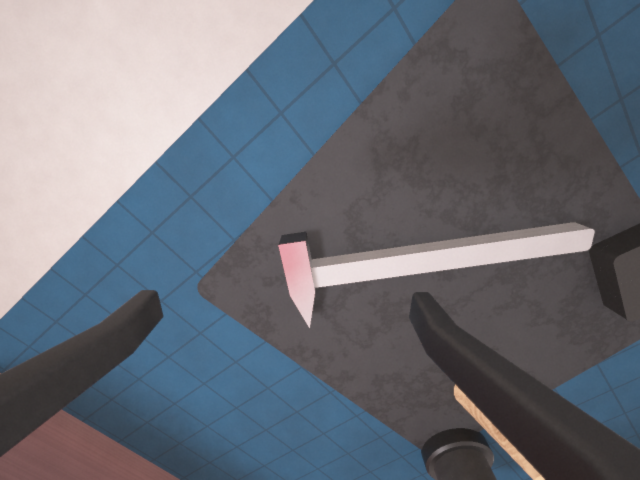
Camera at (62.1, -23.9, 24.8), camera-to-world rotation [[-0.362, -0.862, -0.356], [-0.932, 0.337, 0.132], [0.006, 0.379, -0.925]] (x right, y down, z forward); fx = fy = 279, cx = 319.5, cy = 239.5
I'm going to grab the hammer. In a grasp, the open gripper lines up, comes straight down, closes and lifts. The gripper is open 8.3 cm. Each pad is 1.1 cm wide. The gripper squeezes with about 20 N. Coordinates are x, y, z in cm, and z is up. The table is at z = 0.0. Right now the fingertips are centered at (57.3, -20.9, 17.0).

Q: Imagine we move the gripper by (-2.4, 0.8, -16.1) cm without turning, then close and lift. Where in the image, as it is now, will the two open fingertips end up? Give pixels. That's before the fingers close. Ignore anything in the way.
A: (261, 221) and (353, 222)

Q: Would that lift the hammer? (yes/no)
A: no

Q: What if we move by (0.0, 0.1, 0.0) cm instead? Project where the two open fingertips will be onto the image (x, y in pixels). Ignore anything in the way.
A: (158, 305) and (407, 307)

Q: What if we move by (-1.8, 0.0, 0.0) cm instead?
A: (189, 344) and (423, 345)

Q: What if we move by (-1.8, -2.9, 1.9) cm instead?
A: (252, 363) and (547, 364)

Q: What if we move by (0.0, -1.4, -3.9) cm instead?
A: (232, 244) and (415, 245)
